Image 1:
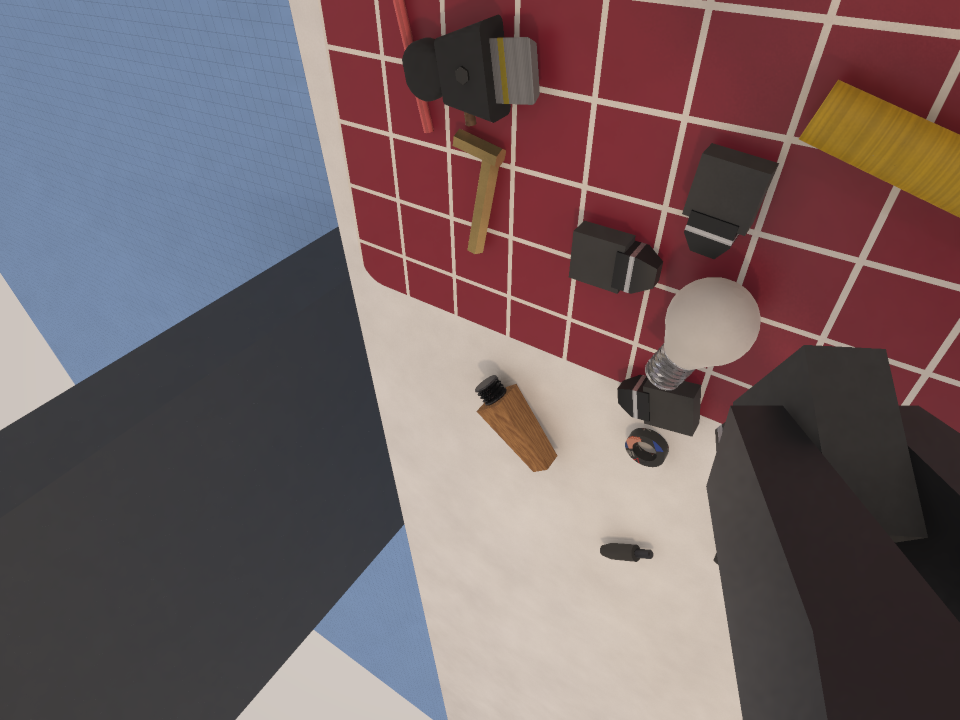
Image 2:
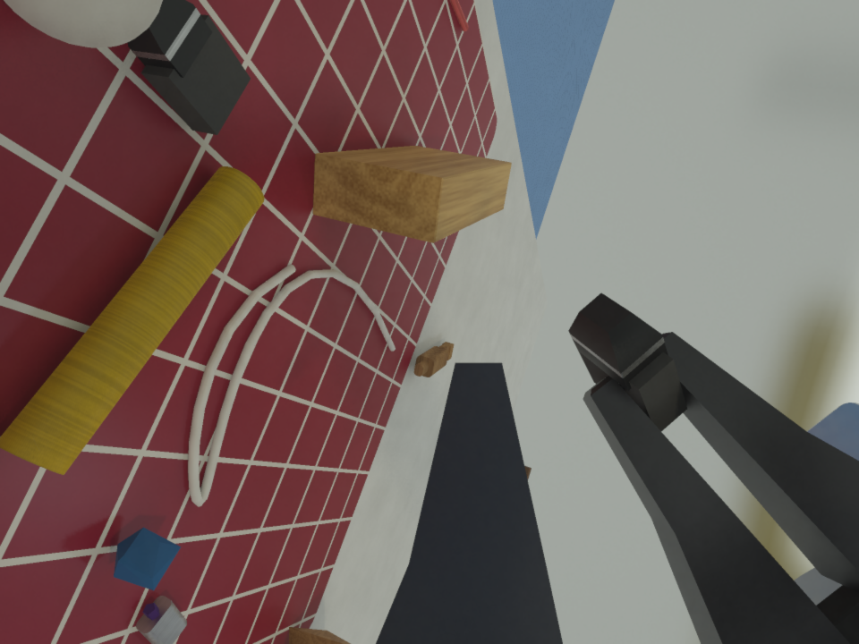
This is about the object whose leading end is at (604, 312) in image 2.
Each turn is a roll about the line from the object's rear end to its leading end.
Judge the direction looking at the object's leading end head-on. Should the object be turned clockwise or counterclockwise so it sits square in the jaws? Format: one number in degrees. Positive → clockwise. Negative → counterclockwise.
3

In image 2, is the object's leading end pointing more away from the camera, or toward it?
toward
